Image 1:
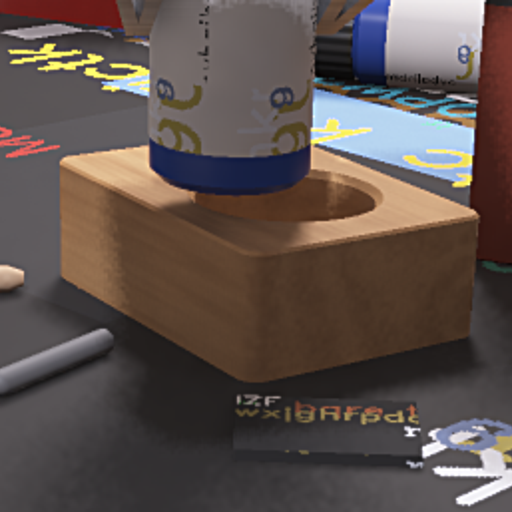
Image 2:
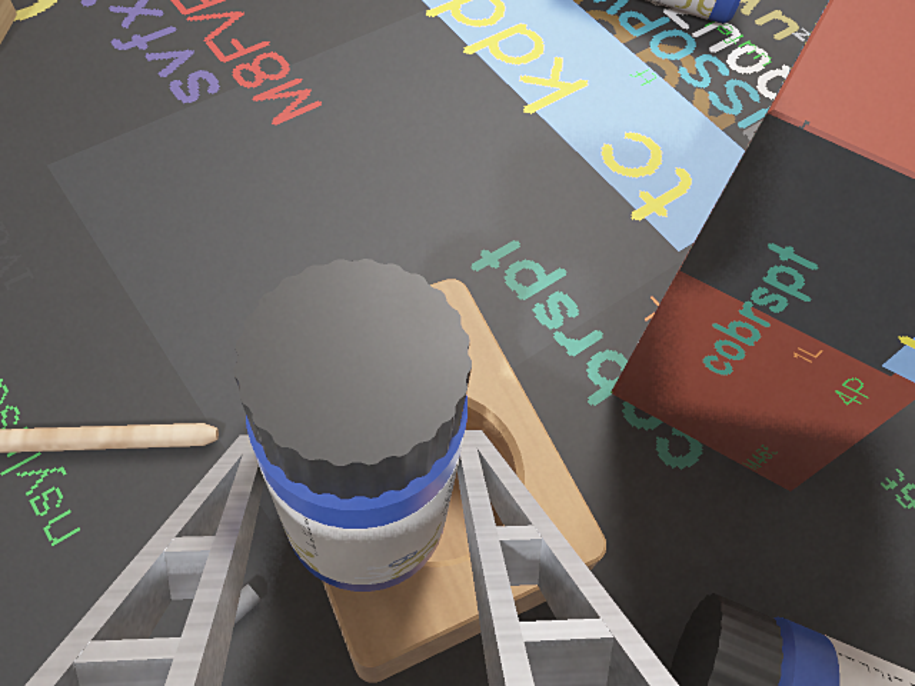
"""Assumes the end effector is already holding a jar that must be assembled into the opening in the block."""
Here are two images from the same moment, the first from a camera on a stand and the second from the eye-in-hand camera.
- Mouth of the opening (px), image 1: (285, 193)
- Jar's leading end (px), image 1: (229, 176)
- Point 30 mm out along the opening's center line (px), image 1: (290, 41)
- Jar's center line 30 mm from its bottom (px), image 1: (233, 16)
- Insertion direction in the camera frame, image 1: [-0.05, 0.91, 0.41]
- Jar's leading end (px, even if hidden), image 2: (366, 513)
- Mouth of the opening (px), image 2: (432, 473)
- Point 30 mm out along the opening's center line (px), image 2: (440, 413)
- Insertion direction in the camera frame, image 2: [-0.08, 0.49, 0.87]
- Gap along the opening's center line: 6.6 mm
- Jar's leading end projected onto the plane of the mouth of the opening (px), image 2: (367, 523)
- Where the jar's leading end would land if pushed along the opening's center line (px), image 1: (228, 209)
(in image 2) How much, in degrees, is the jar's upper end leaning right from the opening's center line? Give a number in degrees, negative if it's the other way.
0.0
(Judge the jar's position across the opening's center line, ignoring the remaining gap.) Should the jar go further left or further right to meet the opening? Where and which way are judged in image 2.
right
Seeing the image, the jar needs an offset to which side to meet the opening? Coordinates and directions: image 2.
The right
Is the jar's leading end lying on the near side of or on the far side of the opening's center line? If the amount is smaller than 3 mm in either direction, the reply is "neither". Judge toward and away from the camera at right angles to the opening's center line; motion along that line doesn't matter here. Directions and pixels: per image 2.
Near side
